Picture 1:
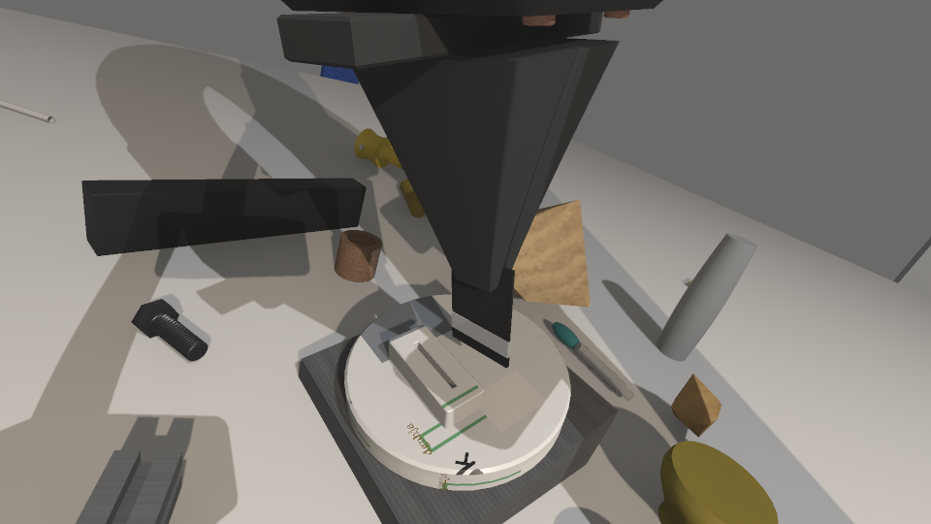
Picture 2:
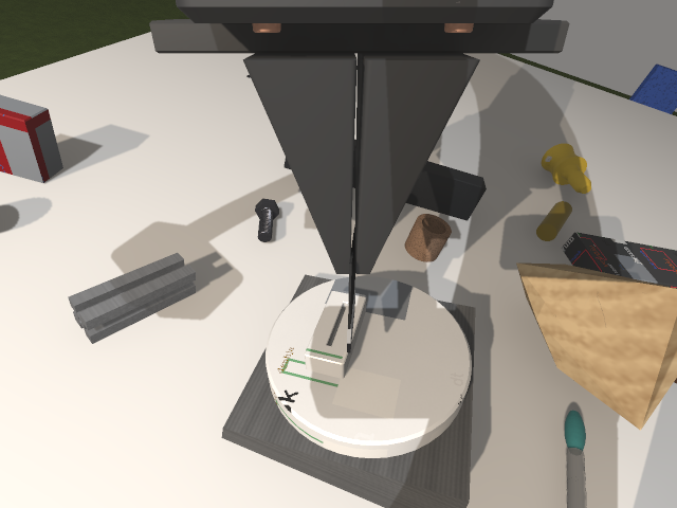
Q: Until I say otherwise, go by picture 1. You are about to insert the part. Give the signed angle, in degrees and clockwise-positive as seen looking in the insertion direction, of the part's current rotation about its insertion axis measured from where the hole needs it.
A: -11°
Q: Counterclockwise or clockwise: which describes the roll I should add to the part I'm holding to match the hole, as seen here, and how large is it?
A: Clockwise, 11°.
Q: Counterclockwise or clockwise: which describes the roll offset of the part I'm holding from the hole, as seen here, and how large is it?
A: Counterclockwise, 11°.
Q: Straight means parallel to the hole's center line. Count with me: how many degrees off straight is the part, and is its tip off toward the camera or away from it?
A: 4 degrees, toward the camera.
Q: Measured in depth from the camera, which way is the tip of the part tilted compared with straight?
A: Toward the camera
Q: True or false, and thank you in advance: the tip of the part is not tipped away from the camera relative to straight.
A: True
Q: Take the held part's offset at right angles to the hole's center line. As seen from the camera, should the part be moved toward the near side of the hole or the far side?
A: far
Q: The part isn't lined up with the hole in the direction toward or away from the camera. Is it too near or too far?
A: Too near
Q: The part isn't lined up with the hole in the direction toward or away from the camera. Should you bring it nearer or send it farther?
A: Farther
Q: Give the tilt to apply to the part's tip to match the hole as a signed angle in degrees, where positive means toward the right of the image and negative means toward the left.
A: -6°
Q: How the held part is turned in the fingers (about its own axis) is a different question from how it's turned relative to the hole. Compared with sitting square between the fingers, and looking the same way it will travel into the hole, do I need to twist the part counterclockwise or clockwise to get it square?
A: counterclockwise
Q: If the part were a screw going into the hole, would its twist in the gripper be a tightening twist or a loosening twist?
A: It would be a tightening twist of 6 degrees.
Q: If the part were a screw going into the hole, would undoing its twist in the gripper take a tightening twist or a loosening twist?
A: It would take a loosening twist of 6 degrees.
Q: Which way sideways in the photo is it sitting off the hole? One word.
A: right
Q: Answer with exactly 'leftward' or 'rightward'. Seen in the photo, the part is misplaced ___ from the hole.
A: rightward
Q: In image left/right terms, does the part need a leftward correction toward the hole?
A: Yes
